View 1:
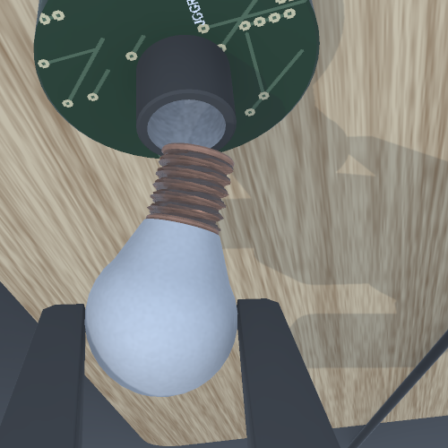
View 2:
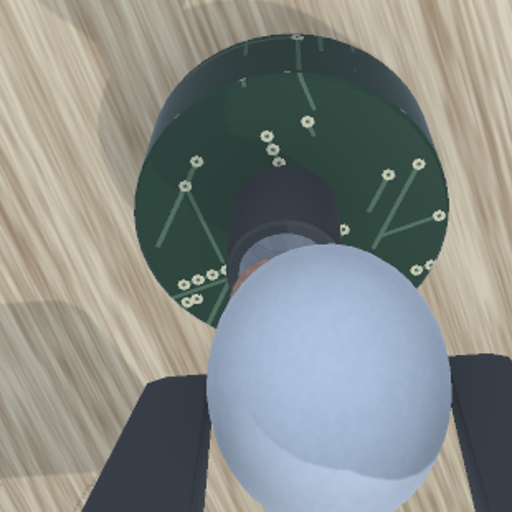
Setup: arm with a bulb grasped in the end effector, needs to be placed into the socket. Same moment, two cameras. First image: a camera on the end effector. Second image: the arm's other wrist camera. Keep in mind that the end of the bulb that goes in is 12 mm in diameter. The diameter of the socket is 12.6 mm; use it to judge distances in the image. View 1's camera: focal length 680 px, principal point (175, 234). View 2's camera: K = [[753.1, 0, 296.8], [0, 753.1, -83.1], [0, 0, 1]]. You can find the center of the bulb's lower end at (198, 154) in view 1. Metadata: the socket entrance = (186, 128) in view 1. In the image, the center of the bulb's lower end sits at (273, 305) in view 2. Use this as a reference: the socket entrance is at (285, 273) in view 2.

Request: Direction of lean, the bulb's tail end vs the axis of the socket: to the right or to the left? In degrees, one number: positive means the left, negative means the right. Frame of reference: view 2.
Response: -12

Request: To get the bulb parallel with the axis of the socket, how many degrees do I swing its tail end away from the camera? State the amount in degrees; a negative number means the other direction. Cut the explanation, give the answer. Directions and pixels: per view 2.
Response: 29

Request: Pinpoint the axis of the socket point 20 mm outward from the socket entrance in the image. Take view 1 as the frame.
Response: (192, 230)

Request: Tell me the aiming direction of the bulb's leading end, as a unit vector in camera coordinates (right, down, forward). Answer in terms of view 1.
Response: [0.22, -0.97, 0.12]

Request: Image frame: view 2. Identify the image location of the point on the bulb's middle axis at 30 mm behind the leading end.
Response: (340, 390)

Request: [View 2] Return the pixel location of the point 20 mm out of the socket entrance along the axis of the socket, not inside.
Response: (286, 404)

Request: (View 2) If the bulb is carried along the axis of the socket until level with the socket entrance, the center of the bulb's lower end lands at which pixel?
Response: (273, 274)

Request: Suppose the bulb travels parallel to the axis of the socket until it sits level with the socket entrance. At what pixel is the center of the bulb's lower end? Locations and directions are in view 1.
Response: (196, 128)

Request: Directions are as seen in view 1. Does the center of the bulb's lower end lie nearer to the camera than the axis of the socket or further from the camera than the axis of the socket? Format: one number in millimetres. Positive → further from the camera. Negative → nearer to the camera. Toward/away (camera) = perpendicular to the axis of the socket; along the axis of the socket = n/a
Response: 0.2
